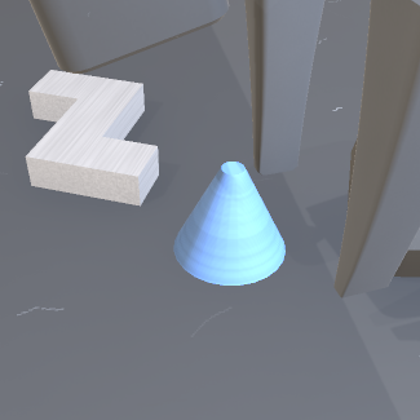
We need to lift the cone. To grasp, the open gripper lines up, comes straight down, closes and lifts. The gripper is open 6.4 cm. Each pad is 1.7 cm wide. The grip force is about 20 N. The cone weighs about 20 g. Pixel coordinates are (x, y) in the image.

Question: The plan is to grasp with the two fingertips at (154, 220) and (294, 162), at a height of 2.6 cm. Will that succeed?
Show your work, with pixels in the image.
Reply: Way in: clear.
The fingers overlap it by 1.1 cm from their tips.
Width at the pads: 1.8 cm
Once gripped, the pads press on it about 25° from head-on.
Weight: about 20 g
Center of mass: (230, 224), 0.1 cm horizontally from the middle of where it's gripped
The pads can hold that.
Answer: Yes
